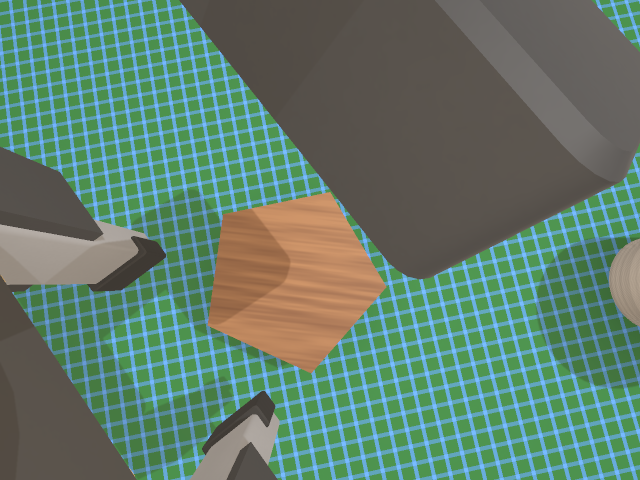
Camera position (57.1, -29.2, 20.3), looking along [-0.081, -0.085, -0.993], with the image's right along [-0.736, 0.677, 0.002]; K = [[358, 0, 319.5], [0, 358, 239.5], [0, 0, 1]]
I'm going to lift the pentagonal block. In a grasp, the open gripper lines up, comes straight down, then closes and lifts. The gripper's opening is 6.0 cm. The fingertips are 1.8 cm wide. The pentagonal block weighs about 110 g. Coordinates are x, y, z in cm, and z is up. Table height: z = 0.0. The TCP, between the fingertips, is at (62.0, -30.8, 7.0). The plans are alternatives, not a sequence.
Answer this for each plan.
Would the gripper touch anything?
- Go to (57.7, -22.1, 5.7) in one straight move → No.
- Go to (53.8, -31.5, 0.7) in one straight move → Yes.
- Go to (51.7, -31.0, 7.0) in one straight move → No.
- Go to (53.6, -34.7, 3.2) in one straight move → Yes.
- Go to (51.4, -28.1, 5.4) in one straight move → No.
